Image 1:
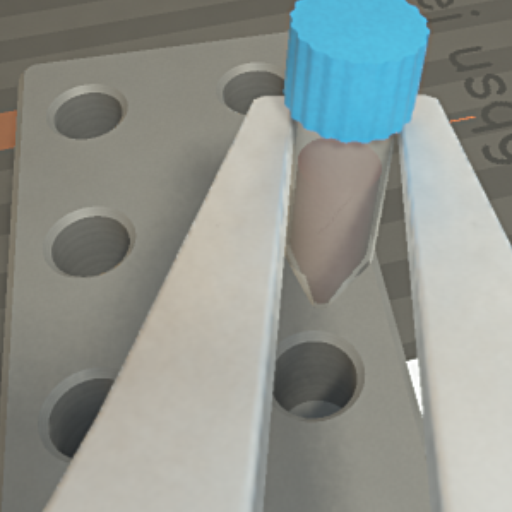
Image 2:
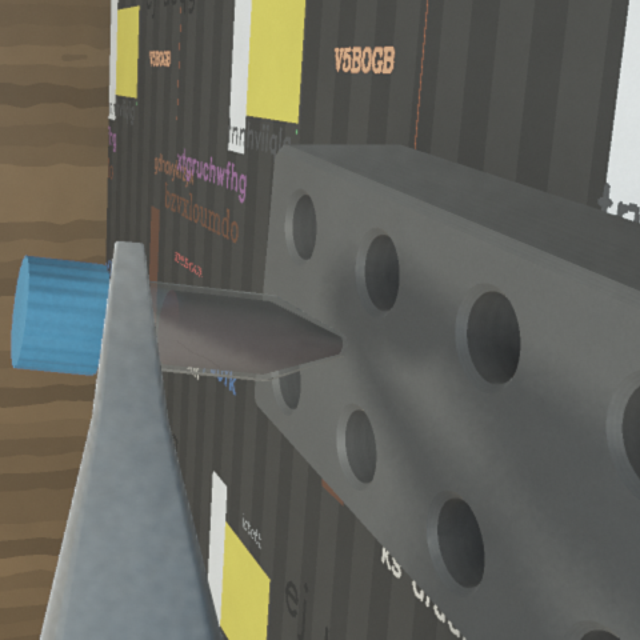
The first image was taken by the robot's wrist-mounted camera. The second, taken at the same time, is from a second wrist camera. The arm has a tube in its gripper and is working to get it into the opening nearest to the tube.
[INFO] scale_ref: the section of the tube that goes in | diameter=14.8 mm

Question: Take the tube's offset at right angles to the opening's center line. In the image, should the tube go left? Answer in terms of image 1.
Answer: Yes
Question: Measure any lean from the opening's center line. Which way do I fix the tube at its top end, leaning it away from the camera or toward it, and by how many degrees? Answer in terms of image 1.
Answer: Toward the camera, 4.4°
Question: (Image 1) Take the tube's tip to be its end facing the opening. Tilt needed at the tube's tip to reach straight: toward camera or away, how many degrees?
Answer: Away, 4.4°
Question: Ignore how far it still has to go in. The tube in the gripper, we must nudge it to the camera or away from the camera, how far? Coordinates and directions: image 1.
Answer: Away from the camera, 4 mm.
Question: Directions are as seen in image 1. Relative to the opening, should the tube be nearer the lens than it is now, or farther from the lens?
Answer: Farther
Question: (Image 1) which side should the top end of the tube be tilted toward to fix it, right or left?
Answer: left
